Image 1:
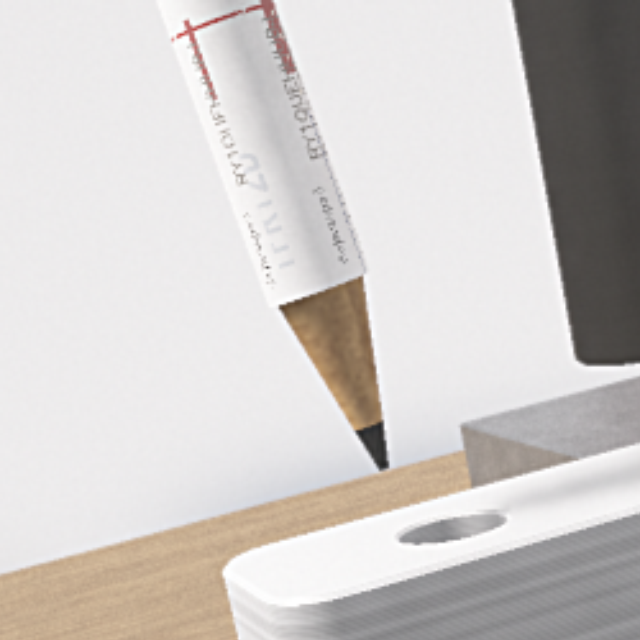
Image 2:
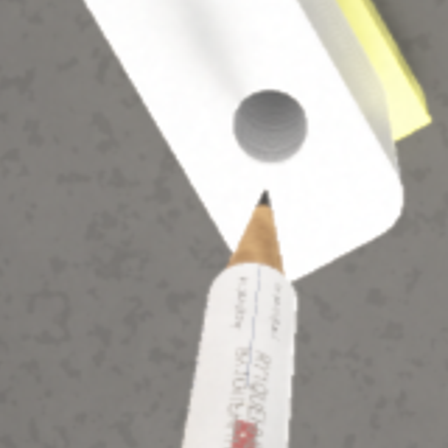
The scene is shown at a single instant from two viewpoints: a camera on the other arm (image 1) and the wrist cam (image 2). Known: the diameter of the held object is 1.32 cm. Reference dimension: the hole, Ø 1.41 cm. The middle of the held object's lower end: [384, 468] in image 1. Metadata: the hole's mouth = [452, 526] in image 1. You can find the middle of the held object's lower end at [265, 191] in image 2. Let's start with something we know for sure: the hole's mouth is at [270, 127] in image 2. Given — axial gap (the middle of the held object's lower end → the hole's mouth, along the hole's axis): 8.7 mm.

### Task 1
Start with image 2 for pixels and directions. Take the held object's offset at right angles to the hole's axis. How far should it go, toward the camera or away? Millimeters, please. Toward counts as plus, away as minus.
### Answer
+7.2 mm
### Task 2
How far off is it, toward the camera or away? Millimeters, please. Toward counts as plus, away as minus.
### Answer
-7.2 mm
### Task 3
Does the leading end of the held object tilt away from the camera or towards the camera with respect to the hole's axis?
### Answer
towards
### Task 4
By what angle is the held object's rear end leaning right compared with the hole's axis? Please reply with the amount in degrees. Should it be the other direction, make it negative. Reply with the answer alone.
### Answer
-1
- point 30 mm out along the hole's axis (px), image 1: [407, 292]
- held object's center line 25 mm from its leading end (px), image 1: [316, 279]
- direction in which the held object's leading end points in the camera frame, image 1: [0.33, 0.92, 0.22]
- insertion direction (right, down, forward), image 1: [0.18, 0.94, 0.27]
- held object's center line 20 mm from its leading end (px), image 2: [255, 281]
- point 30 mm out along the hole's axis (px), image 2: [259, 222]
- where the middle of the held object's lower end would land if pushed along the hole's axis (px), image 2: [268, 165]
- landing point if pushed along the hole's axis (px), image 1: [397, 534]
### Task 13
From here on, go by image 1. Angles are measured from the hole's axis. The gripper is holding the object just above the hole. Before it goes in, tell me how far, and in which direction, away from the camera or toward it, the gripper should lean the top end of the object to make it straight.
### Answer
3 degrees, toward the camera
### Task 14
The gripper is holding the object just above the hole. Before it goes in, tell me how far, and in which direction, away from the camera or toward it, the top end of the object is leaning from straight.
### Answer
3 degrees, away from the camera
